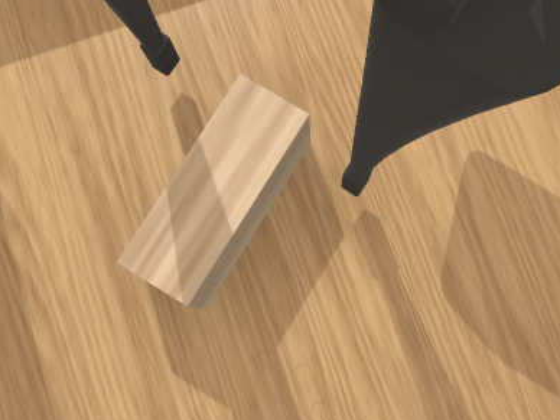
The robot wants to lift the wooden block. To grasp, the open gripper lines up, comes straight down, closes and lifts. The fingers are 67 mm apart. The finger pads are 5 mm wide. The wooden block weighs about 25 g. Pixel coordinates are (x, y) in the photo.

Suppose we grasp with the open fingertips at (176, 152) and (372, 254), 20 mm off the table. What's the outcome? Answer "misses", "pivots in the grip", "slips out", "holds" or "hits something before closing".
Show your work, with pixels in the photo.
Way in: clear.
The fingers overlap it by 7 mm from their tips.
Width at the pads: 24 mm
Once gripped, the pads press on it about 5° from head-on.
Weight: about 25 g
Center of mass: (222, 197), 5 mm horizontally from the middle of where it's gripped
The pads can hold that.
Answer: holds
